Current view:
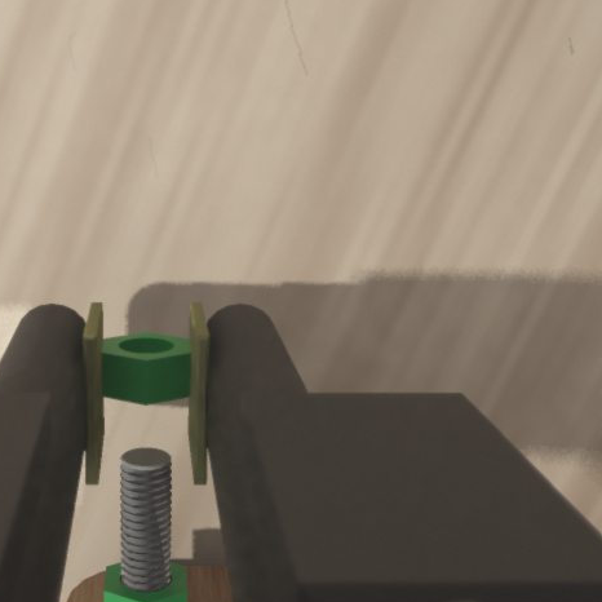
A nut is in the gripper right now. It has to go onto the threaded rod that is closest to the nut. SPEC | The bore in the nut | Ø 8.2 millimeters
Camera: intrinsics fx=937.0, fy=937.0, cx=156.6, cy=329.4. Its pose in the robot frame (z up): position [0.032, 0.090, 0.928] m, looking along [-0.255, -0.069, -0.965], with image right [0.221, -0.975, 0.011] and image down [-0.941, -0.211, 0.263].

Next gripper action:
It's lined up and straight, so slide it straight on.
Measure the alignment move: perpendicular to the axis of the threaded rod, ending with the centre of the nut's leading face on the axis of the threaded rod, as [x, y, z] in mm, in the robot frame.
[0.0, 0.0, 0.0]
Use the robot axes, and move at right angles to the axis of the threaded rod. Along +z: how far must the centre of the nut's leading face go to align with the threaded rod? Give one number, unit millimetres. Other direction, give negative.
0.0
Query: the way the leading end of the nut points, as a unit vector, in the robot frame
[-0.98, -0.21, 0.00]
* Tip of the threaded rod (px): (146, 456)
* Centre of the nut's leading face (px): (146, 389)
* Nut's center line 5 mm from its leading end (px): (146, 357)
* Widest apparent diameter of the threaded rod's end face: 50 px
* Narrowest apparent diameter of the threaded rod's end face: 20 px
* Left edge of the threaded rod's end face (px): (120, 456)
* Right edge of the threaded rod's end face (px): (171, 456)
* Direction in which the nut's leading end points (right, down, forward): [-0.01, 0.96, 0.26]
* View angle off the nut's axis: 71 degrees
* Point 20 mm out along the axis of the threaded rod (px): (146, 329)
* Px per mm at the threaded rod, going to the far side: 2.6
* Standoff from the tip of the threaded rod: 10.7 mm
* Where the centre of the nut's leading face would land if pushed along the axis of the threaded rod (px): (146, 456)
